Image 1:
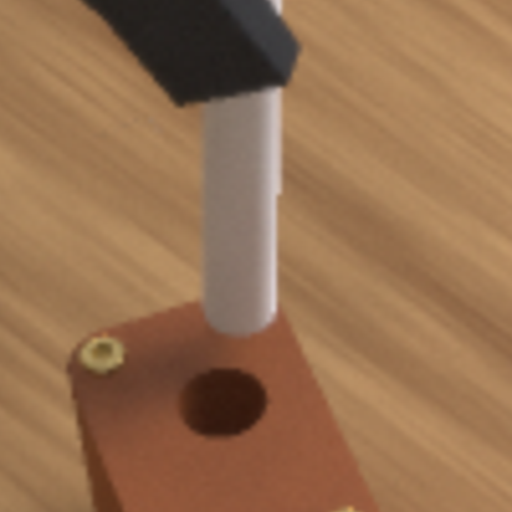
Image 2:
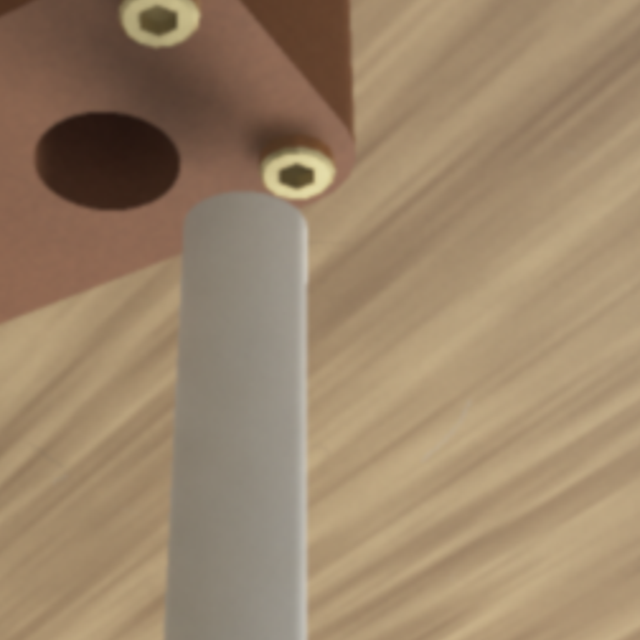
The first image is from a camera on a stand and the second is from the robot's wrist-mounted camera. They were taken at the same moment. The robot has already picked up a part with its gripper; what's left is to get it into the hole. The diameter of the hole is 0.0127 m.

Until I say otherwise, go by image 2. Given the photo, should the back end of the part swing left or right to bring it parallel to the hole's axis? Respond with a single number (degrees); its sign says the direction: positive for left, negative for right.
0
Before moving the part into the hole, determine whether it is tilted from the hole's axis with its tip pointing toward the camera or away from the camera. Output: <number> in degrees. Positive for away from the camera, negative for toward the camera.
-5
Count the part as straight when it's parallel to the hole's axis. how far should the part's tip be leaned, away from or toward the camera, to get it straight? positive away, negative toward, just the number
+5°
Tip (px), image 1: (239, 307)
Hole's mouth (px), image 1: (222, 402)
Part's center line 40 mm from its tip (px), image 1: (240, 119)
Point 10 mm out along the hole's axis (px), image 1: (216, 357)
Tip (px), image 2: (244, 228)
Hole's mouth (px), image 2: (107, 162)
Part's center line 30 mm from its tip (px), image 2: (236, 560)
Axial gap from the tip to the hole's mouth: 7 mm
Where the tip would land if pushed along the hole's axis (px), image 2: (245, 166)
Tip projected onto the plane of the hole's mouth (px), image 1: (243, 338)
